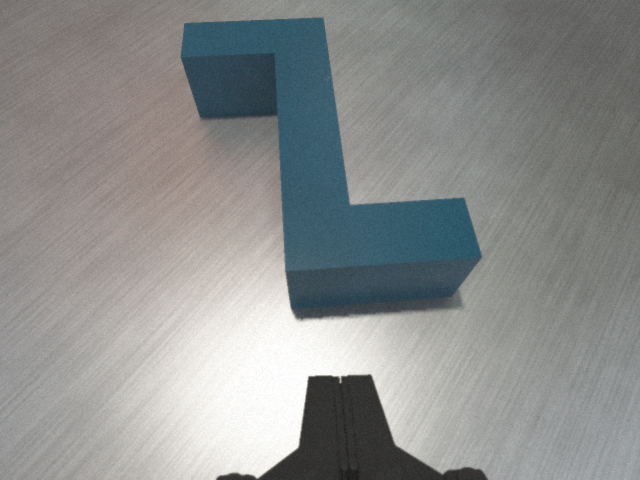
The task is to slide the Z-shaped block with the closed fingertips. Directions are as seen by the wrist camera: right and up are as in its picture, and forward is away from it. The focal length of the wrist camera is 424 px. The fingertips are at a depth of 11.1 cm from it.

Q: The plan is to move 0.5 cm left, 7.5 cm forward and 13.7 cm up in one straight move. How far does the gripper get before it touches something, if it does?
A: About 2.5 cm
